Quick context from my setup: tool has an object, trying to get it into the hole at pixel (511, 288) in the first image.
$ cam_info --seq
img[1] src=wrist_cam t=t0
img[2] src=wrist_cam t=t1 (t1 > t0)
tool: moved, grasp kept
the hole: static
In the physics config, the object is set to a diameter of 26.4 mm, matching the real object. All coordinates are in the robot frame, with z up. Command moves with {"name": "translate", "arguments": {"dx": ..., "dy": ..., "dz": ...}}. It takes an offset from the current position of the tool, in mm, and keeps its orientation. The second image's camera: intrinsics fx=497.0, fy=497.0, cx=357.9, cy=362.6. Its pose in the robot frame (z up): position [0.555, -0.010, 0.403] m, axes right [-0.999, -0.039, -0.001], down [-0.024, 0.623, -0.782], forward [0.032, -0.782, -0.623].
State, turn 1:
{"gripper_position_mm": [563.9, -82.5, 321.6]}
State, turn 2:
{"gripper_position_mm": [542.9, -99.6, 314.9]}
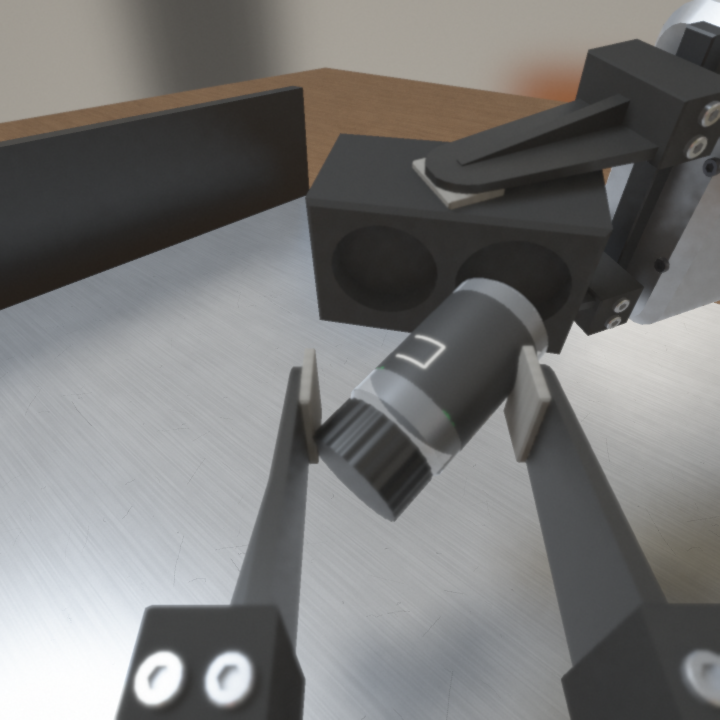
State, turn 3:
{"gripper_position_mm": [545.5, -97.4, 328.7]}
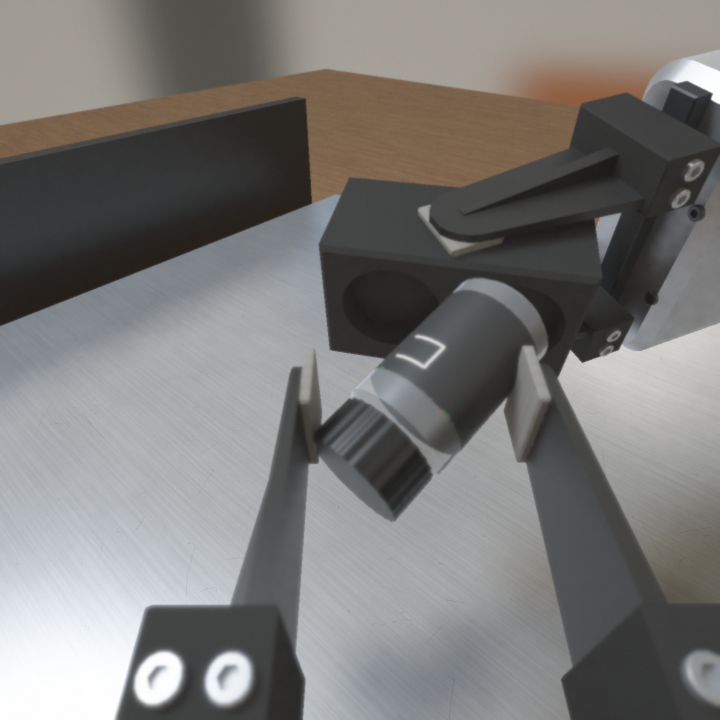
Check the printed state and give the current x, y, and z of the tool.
[545.5, -97.4, 328.7]
